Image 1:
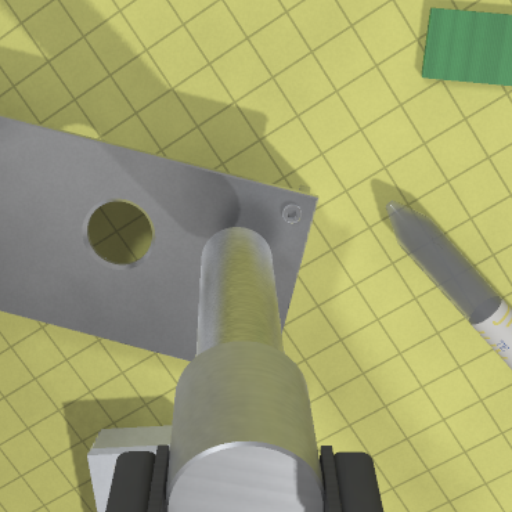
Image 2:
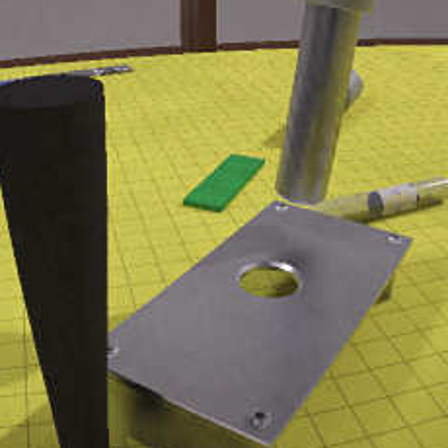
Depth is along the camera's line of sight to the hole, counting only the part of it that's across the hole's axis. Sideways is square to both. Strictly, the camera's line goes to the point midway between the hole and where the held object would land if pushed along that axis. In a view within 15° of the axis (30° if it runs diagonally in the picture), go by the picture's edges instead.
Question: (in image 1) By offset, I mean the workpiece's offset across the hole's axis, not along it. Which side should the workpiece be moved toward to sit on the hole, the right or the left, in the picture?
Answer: left

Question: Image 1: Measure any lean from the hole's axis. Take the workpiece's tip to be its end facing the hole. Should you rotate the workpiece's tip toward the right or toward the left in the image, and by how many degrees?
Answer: Toward the right, 9°

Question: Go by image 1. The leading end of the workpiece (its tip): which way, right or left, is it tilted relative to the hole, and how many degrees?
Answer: Left, 9°

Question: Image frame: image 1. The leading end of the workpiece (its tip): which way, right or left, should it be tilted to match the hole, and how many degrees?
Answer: Right, 9°
